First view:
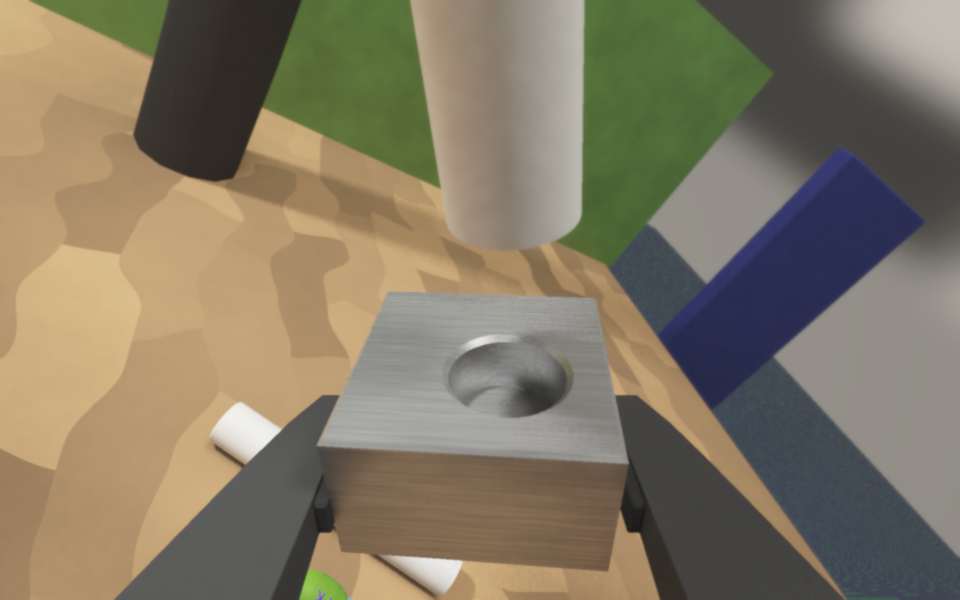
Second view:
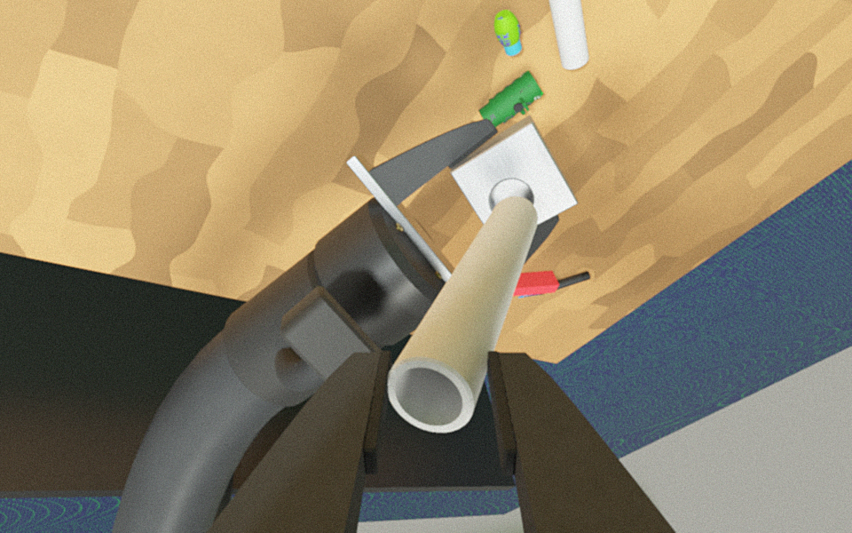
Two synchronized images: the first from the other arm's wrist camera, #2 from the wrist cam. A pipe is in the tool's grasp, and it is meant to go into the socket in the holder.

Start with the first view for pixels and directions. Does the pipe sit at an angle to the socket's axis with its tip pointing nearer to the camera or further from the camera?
Further
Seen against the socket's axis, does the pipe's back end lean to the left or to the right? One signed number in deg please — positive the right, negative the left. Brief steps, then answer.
Tip at (513,213)
20 mm back along its center line: (502,74)
If it were straight, that would be at (516,69)
The difference has a component of 13.7 px to the left
At about 7.81 px/mm, that's 13.7 / 7.81 = 1.8 mm
Its back end leans asin(1.8 / 20) = 5° that way, so its tip points to the right
Final answer: -5
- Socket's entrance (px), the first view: (507,371)
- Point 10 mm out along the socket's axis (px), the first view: (508,323)
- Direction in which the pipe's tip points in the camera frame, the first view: [0.10, 0.79, 0.61]
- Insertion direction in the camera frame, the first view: [0.01, 0.86, 0.51]
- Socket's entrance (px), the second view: (511,200)
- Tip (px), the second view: (514,218)
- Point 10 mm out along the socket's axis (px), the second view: (511,206)
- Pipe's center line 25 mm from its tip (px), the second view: (505,238)
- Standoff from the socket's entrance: 28.6 mm
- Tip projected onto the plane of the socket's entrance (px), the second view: (514,199)
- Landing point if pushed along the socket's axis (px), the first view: (509,365)
